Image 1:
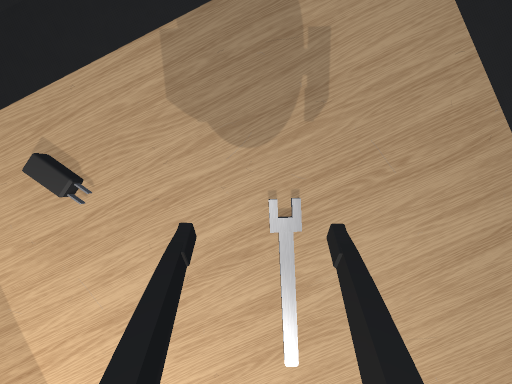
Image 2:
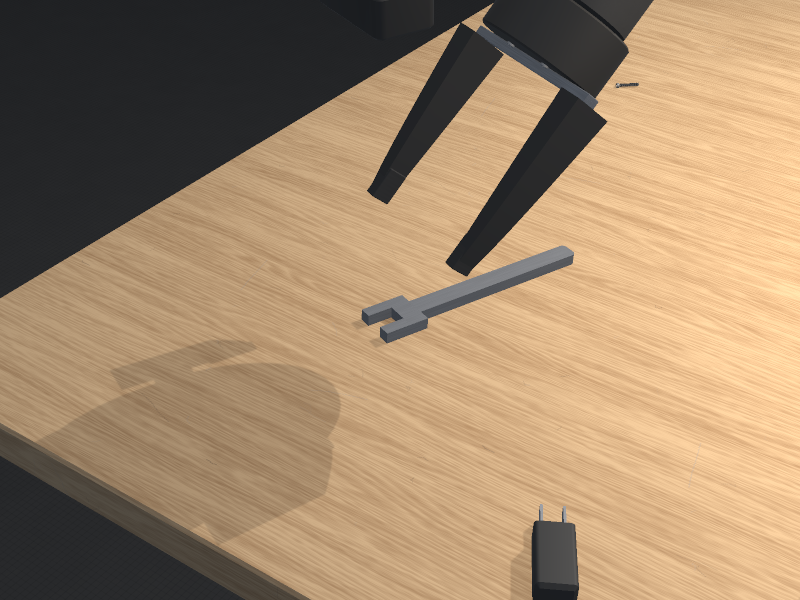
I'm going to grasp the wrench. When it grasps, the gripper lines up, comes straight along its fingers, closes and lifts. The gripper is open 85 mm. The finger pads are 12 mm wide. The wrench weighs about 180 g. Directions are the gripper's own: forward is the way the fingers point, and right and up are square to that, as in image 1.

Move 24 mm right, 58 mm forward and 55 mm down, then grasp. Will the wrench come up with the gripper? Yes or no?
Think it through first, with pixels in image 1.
Open fingertips: [242, 217] and [329, 218]
Their height above the table: 9 mm
Way in: clear.
The fingers overlap it by 5 mm from their tips.
Width at the pads: 31 mm
Once gripped, the pads press on it head-on.
Weight: about 180 g
Center of mass: [287, 275]
The pads can hold that.
Answer: Yes
